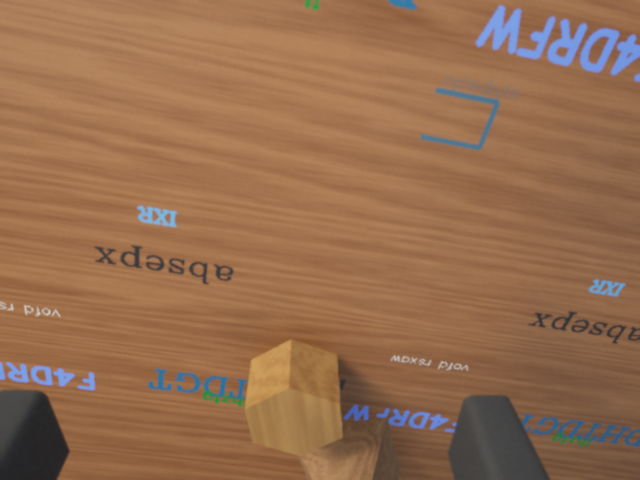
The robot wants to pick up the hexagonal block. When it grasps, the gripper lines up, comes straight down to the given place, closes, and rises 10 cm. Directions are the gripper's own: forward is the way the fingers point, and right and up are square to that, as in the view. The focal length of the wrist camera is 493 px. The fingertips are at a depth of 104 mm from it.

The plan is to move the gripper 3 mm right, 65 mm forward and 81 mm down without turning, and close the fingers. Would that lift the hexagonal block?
Yes.

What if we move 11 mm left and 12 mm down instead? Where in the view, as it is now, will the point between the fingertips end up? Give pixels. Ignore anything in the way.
(210, 460)

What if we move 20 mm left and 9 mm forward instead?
(173, 392)

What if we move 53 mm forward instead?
(275, 273)

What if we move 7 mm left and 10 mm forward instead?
(232, 389)

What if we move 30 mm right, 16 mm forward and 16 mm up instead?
(399, 321)

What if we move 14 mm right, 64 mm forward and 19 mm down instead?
(319, 299)
